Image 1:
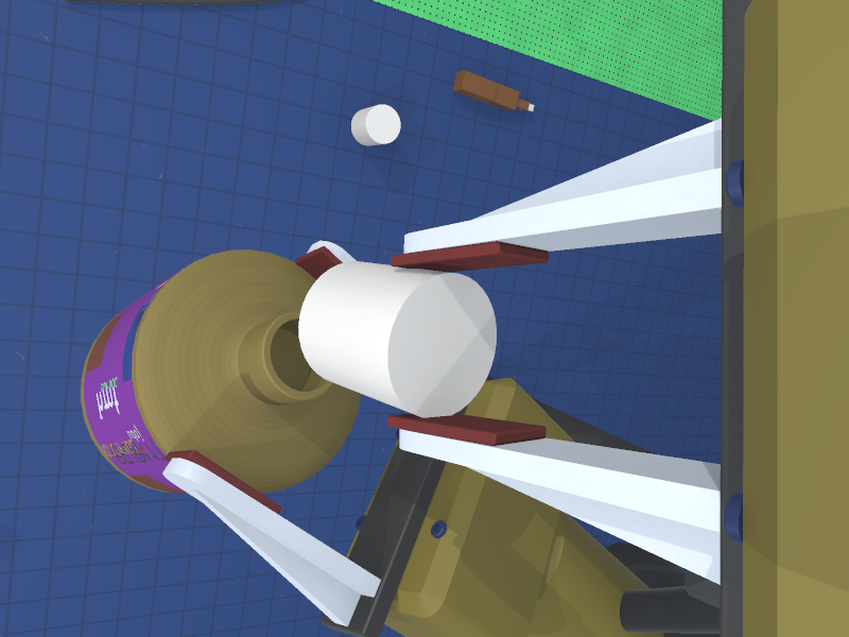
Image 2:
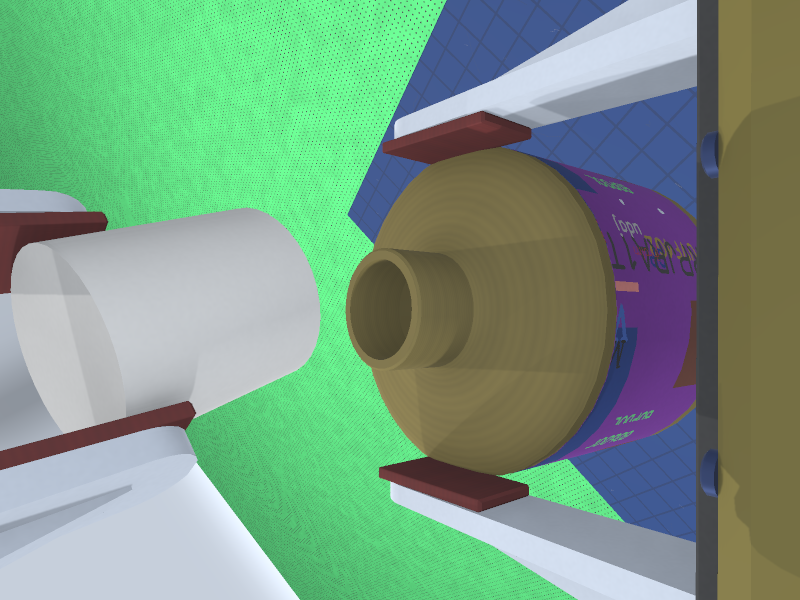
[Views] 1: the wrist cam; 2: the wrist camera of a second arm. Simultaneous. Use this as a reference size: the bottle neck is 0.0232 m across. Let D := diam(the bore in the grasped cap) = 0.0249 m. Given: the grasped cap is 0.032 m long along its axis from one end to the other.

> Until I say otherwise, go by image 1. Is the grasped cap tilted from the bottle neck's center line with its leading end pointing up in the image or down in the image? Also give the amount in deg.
up, 19 degrees
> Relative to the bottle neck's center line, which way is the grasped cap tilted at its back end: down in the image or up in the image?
down
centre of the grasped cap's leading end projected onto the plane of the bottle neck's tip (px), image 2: [370, 296]
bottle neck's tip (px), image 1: [303, 354]
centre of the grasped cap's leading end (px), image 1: [352, 323]
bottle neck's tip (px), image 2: [378, 309]
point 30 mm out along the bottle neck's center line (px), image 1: [374, 332]
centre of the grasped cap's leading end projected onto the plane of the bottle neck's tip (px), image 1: [300, 340]
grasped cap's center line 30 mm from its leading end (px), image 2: [76, 350]
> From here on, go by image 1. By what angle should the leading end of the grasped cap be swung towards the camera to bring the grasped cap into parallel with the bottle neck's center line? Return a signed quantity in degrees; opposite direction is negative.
6
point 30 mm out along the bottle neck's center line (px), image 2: [226, 307]
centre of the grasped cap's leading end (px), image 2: [260, 293]
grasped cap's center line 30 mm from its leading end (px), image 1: [440, 345]
